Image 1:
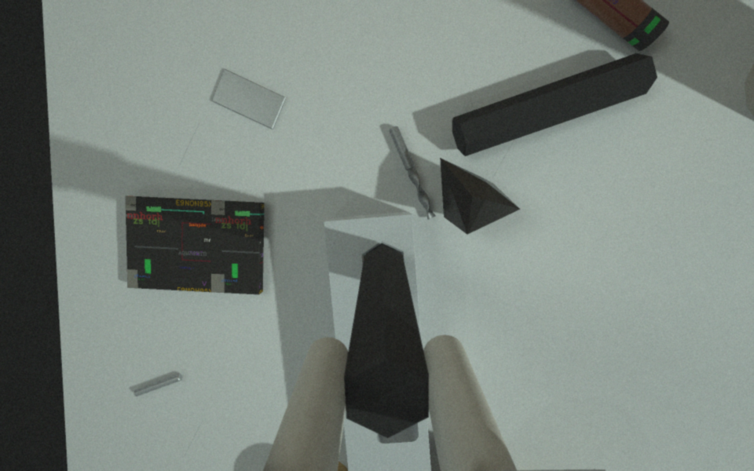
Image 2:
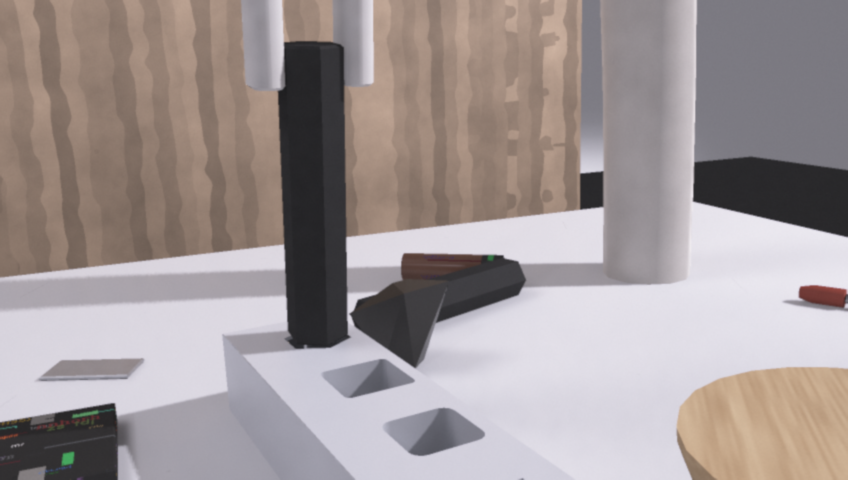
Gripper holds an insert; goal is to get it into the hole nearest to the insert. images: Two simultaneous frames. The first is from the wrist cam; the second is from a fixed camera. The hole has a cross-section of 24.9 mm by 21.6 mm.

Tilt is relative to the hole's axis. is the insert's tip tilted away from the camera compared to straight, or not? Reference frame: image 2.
yes

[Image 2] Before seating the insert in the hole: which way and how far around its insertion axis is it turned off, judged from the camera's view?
clockwise 3°

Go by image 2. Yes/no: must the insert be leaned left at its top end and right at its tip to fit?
yes
